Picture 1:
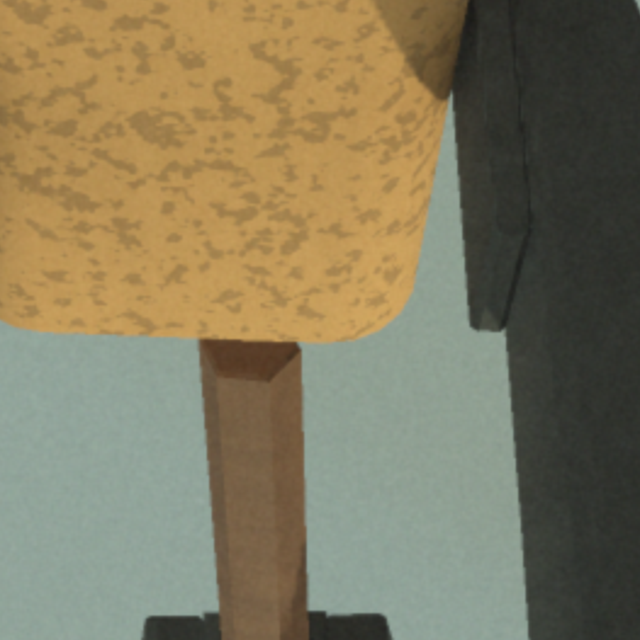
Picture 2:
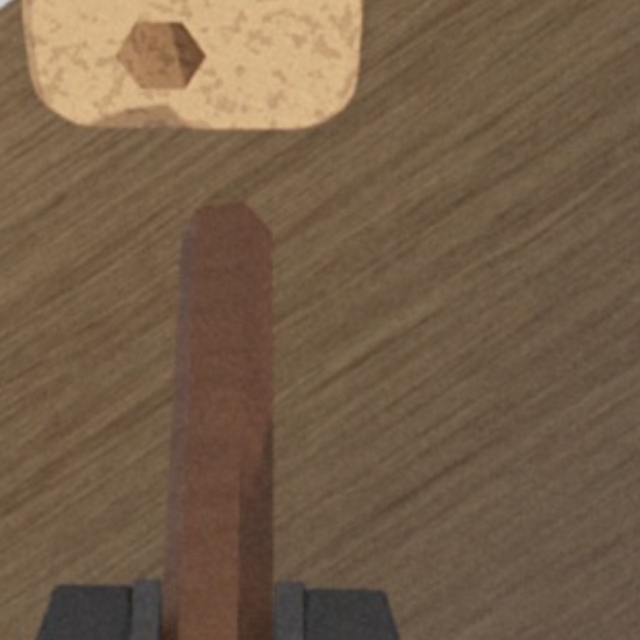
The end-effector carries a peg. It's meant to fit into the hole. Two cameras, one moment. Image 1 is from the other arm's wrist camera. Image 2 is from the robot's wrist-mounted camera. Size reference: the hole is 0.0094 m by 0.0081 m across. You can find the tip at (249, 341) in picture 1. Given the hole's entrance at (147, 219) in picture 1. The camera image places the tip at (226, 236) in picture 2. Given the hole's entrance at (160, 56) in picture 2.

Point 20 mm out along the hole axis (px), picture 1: (147, 355)
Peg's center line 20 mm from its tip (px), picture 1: (256, 482)
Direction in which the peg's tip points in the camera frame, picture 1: [-0.11, -0.74, -0.67]
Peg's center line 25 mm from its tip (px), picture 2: (222, 409)
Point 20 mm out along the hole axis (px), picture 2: (138, 195)
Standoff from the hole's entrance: 22.1 mm
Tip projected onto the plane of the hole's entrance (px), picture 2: (245, 80)
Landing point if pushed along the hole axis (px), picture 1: (260, 191)

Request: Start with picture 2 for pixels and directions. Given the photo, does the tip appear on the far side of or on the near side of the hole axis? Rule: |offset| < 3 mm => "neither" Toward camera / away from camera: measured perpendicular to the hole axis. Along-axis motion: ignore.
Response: neither

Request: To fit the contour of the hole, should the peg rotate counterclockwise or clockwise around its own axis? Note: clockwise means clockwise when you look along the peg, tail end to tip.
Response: Clockwise

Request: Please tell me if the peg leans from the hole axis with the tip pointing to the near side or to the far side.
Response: Far side

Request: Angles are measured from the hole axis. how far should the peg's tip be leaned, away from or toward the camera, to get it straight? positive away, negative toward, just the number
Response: -9°

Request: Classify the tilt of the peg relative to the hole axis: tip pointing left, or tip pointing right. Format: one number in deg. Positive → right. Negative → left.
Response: -3

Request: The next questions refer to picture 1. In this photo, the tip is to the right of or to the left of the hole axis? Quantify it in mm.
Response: Right, 8.4 mm
